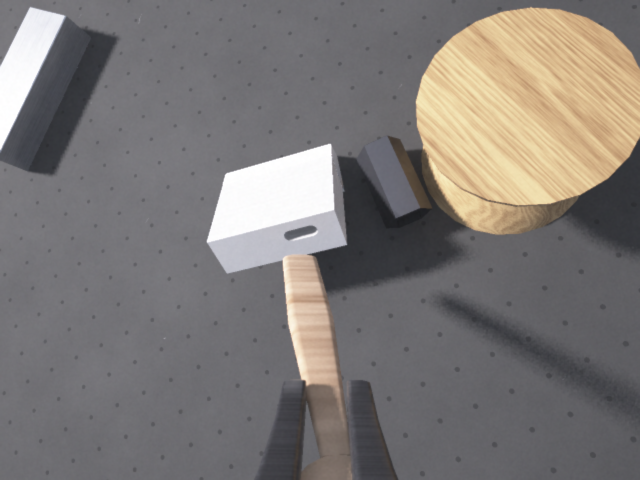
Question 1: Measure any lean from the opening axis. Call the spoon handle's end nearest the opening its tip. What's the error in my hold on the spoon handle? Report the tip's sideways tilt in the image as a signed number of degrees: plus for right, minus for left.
-4.8°
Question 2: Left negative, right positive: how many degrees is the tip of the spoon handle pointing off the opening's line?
-4.8°
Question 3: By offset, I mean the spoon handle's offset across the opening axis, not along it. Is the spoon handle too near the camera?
No
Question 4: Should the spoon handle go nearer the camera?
Yes
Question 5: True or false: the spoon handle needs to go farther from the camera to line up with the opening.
False
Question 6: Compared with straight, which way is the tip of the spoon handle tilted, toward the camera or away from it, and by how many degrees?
Away from the camera, 21.2°
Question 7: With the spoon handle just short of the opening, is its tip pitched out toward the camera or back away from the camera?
Back away from the camera
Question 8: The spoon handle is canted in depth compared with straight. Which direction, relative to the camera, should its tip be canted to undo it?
Toward the camera
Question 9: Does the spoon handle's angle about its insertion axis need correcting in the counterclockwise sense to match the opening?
Yes.
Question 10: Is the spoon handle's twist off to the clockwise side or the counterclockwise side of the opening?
clockwise
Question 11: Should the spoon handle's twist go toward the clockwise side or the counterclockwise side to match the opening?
counterclockwise
